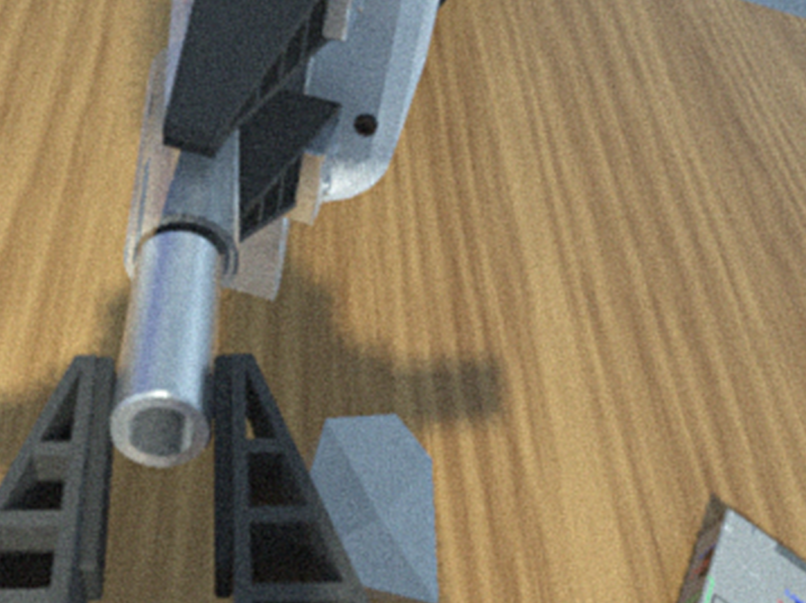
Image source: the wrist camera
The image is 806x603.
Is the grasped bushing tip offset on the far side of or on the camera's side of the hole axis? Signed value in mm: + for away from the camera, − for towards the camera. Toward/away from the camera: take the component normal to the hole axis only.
-3.4
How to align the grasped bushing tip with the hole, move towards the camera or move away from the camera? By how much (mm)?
away, 3.4 mm
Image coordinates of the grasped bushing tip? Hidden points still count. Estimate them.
[178, 266]
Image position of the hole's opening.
[181, 259]
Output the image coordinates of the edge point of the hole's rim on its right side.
[229, 262]
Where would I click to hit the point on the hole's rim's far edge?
[178, 295]
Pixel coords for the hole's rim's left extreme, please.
[133, 256]
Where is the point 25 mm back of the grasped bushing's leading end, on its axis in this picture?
[163, 400]
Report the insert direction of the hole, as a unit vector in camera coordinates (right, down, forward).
[-0.02, -0.53, 0.85]
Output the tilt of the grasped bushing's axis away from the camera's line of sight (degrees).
38°
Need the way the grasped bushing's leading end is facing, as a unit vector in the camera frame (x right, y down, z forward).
[0.00, -0.50, 0.86]
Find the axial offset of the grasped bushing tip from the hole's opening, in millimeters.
5.5 mm
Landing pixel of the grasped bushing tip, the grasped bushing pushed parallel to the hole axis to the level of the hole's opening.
[180, 240]
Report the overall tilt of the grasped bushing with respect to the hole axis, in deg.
2°
